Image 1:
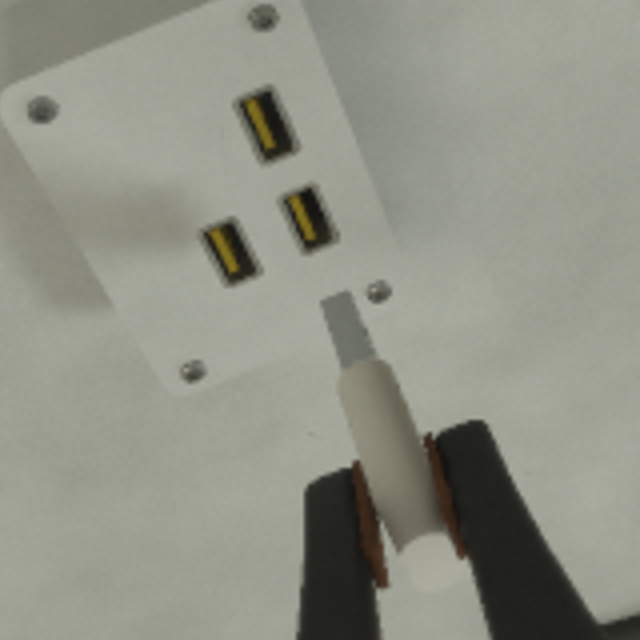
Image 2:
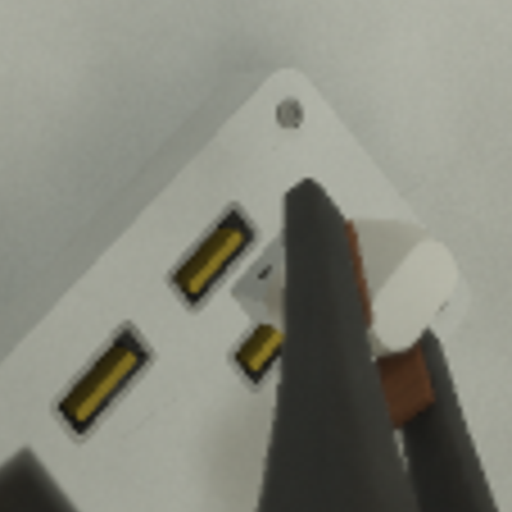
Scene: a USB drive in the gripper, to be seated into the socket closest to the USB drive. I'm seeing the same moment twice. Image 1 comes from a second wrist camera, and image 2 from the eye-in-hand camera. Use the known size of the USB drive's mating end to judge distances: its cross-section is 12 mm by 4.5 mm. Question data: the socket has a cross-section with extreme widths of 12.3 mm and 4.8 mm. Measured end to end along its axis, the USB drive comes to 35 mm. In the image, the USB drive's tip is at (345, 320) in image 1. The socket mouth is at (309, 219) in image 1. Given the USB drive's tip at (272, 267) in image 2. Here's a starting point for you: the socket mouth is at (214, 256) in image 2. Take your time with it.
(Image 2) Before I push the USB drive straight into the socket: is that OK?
Yes. It's lined up and straight, so push it straight in.
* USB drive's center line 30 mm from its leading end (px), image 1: (416, 521)
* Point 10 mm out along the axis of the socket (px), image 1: (326, 268)
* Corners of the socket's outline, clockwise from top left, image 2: (234, 207), (256, 235), (193, 307), (171, 278)
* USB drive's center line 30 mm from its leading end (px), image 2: (389, 289)
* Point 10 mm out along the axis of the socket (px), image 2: (242, 261)
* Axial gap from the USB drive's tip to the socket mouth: 20 mm
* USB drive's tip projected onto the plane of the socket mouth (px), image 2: (213, 255)
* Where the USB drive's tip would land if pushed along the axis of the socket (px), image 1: (310, 219)
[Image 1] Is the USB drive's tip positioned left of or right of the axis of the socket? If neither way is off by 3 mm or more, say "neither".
neither
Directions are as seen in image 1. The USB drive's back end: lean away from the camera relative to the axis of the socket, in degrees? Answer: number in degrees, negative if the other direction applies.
0.1
